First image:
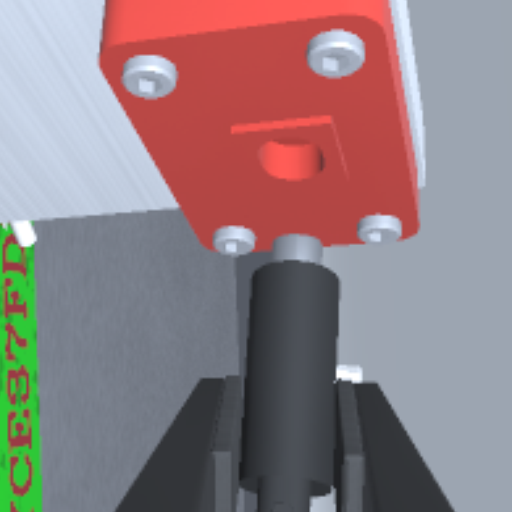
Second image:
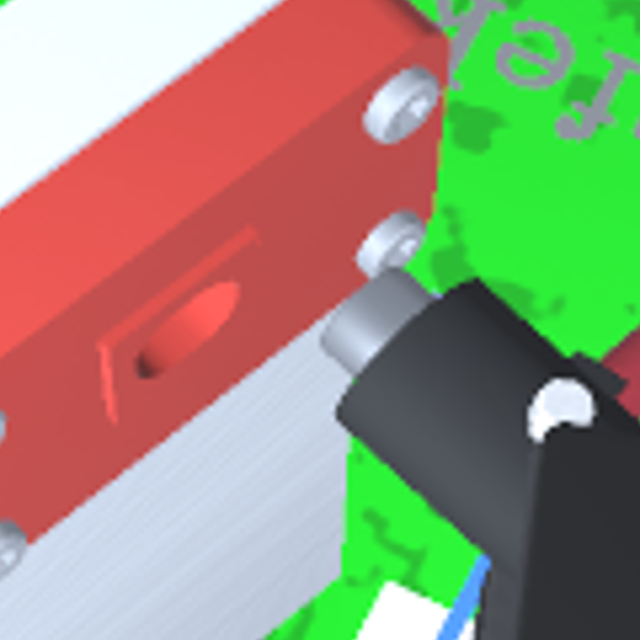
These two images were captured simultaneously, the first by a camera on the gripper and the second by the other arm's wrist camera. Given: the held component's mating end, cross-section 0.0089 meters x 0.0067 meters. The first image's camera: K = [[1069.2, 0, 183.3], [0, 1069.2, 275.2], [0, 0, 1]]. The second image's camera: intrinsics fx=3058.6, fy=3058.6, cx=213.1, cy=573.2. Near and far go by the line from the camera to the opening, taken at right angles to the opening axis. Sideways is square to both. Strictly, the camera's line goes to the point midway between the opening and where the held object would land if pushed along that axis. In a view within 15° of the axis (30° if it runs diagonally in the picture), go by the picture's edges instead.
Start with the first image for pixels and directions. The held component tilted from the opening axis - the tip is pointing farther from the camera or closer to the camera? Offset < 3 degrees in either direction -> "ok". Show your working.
If it were straight, the held component would be seen about 63° from end-on
It's seen about 68° from end-on
Its back end leans 68 - 63 = 5° farther from the camera, so its tip points closer to the camera
So: Closer
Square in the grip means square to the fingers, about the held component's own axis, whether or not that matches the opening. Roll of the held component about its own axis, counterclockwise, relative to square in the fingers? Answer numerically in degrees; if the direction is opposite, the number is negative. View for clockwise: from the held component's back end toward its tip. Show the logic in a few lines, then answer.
Across its tip, its midline runs from [273, 245] to [321, 247]
Square in the fingers, that would run from [273, 245] to [321, 247]
So it's rolled about 0°
So: 0
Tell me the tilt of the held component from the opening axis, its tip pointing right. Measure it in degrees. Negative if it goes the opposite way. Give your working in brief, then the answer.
Tip at [297, 246]
30 mm back along its center line: [285, 471]
If it were straight, that would be at [293, 467]
The difference has a component of 8.0 px left
At about 8.21 px/mm, that's 8.0 / 8.21 = 1.0 mm
Its back end leans asin(1.0 / 30) = 2° that way, so its tip points right
So: +2
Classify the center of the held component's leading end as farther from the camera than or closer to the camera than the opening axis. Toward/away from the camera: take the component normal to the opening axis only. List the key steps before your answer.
The first image: tip at [297, 246], opening at [291, 159]
The second image: tip at [359, 305], opening at [186, 330]
Let g be the gap along the axis, d the offset away from the first image's camera, and s the offset to the right in the first image
s ≈ 0.9 mm
In the first image it looks 11.5 mm out along the axis: 0.85 g + 0.52 d = 11.5
In the second image it looks 10.6 mm across the axis (right is positive): 0.88 d + 0.48 s = 10.6
Solving: g = 6.5 mm, d = 11.6 mm
So: Farther
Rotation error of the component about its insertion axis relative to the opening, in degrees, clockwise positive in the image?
+11
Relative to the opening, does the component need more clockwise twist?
No.
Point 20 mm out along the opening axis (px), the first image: [289, 304]
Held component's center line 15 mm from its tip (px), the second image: [504, 436]
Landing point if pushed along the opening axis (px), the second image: [303, 249]
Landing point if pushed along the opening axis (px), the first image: [297, 204]
